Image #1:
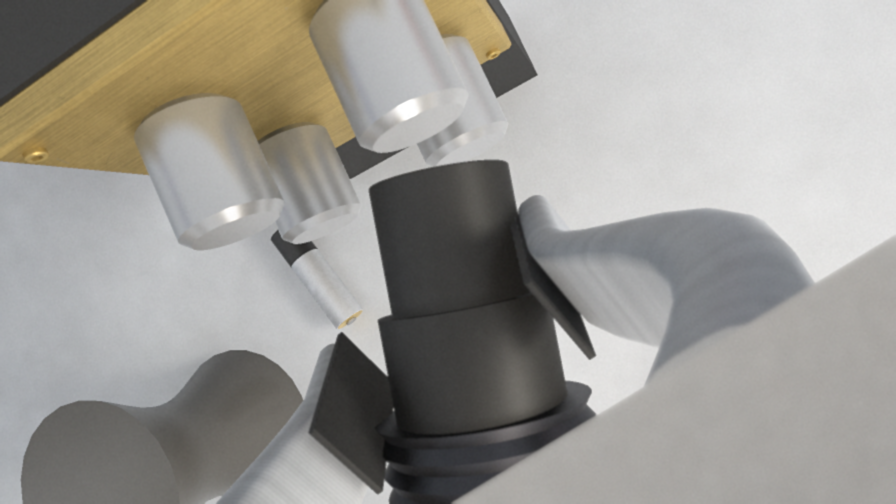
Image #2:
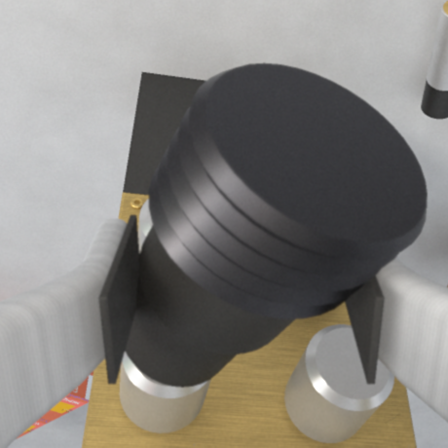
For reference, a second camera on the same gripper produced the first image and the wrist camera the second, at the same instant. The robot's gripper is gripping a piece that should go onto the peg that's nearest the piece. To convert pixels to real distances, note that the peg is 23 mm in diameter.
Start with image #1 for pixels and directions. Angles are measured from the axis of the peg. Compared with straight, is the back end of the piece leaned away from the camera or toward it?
Away from the camera

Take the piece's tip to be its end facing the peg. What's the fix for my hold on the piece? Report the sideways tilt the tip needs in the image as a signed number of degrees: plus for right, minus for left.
-14°

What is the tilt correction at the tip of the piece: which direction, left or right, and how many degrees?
Left, 14°

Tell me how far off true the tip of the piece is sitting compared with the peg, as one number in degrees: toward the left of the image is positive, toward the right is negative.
-14°
